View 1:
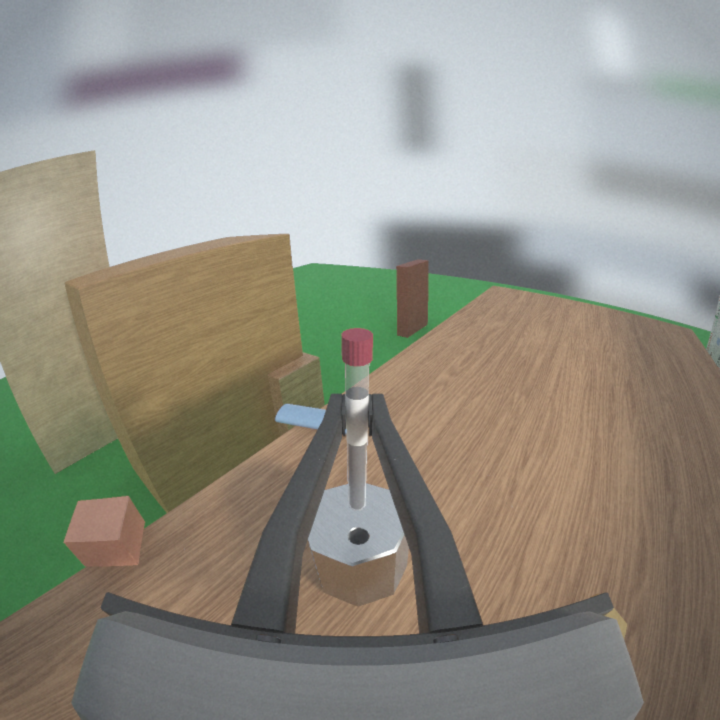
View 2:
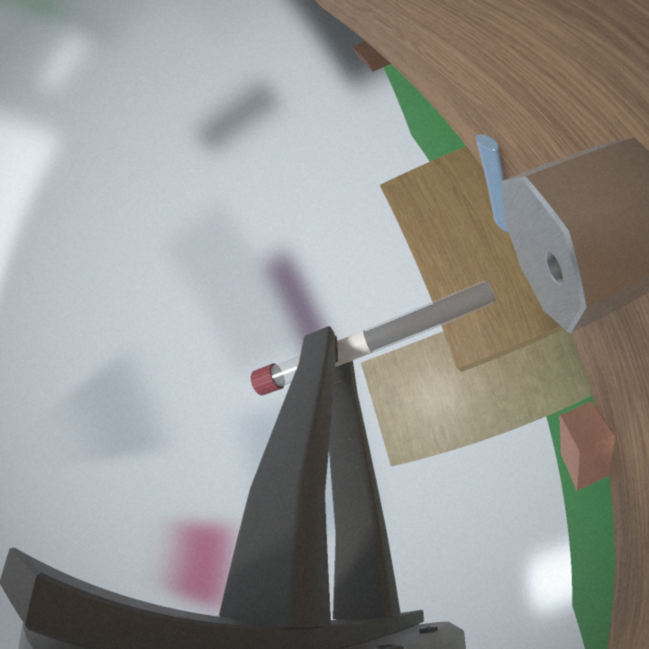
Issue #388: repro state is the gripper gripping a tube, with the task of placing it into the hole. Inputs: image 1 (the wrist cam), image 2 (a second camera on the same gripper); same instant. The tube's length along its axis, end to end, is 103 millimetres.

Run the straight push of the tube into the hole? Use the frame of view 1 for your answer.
No. Tilt the tube's rear end 3° left and 4° away from the camera, pivoting on its tip. Move the tube 1.9 mm toward the camera. Then push it straight in.

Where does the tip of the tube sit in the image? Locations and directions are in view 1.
[357, 505]

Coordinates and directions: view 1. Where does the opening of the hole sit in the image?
[358, 535]

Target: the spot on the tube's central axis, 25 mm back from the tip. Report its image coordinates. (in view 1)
[357, 476]

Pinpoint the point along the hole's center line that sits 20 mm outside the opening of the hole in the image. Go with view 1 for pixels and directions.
[356, 516]

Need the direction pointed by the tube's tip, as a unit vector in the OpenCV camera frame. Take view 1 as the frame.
[-0.01, 0.87, 0.50]

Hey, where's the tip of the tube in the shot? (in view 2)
[490, 291]

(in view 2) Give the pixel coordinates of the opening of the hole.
[553, 268]

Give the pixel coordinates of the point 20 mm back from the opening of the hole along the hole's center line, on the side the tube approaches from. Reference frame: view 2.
[510, 287]

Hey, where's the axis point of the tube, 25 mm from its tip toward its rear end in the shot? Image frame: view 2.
[430, 316]

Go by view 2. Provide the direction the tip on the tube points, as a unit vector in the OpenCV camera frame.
[0.88, -0.37, -0.28]

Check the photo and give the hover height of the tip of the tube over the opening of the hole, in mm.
27.7 mm

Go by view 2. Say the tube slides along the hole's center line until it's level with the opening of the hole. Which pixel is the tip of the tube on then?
[551, 264]

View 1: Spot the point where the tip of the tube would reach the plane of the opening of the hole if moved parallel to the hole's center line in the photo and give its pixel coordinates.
[359, 533]
